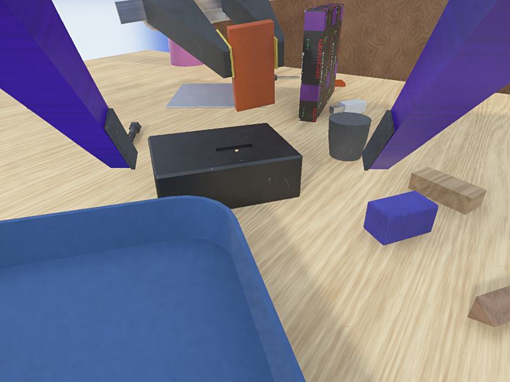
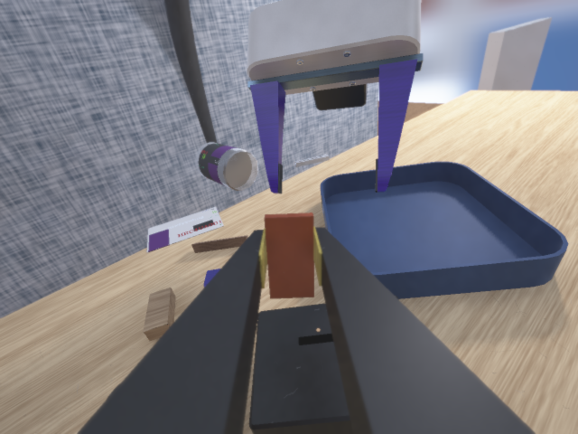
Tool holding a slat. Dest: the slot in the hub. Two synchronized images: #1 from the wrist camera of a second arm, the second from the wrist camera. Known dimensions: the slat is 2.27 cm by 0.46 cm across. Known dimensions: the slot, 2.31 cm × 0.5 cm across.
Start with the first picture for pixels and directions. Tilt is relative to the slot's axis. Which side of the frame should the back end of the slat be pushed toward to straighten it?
Right

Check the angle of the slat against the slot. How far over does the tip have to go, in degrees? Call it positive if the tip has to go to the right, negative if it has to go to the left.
-3°

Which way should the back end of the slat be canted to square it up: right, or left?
It should be canted right.

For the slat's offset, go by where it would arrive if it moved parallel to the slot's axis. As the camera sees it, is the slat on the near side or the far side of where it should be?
the near side

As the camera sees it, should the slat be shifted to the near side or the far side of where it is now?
the far side

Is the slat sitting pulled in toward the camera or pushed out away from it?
Pulled in toward the camera, 4.8 mm.

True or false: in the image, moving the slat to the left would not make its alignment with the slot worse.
True

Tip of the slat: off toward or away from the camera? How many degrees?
Away, 13°

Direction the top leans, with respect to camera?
Toward the camera.

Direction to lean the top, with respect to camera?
Away from the camera.
